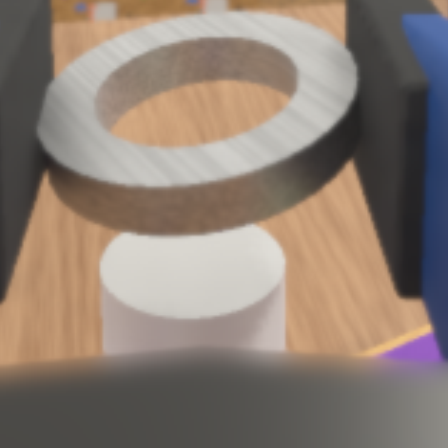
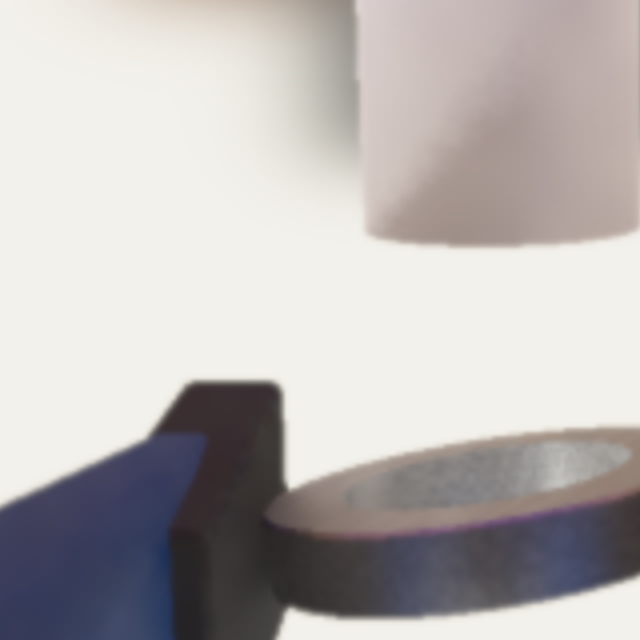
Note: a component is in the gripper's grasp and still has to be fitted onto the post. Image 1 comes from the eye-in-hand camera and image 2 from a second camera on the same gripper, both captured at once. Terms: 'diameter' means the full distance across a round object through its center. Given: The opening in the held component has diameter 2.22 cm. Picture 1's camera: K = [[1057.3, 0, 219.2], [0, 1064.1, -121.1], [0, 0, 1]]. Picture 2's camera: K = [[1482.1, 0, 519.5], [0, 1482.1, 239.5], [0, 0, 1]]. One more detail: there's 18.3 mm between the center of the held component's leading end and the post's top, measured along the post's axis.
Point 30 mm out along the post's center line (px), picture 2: (508, 595)
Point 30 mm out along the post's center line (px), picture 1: (187, 16)
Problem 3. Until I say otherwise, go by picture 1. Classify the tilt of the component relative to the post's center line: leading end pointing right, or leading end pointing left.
Right
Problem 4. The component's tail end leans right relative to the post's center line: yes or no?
No
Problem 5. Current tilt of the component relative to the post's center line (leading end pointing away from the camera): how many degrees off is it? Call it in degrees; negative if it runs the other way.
6.5
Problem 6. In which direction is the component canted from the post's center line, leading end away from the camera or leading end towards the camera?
Away
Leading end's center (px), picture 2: (486, 473)
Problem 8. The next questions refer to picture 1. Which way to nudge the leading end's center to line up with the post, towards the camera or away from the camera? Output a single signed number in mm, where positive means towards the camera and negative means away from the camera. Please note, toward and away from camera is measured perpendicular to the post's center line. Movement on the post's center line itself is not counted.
-4.9
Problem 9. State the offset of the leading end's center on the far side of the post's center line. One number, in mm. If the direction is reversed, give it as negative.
-4.9
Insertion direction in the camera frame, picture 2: [-0.02, -0.99, -0.14]
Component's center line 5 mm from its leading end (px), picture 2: (495, 537)
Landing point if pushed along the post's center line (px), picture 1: (206, 285)
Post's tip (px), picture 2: (502, 227)
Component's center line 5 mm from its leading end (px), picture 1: (197, 94)
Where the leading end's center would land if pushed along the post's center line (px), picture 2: (481, 236)
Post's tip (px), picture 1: (192, 261)
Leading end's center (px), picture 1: (203, 134)
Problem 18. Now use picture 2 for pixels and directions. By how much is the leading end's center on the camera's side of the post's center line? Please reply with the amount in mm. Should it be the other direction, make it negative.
4.9
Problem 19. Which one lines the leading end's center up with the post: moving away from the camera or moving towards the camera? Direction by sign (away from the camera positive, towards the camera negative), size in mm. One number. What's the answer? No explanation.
4.9
